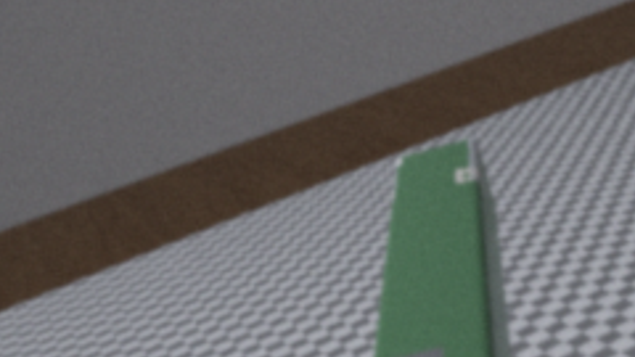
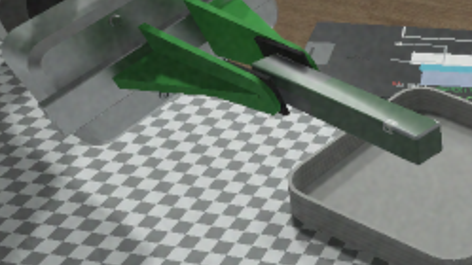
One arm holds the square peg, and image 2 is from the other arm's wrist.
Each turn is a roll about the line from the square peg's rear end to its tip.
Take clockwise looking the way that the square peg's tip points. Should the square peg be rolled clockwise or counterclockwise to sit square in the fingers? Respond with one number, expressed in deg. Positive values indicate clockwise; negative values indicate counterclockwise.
15

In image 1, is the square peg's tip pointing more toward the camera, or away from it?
Away

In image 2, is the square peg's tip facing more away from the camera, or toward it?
Toward

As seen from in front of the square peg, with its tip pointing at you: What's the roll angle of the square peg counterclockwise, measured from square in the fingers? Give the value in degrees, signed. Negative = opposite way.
-15

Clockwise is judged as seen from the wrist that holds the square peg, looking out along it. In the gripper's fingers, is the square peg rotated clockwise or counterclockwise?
Counterclockwise

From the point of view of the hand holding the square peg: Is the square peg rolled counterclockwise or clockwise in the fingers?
Counterclockwise
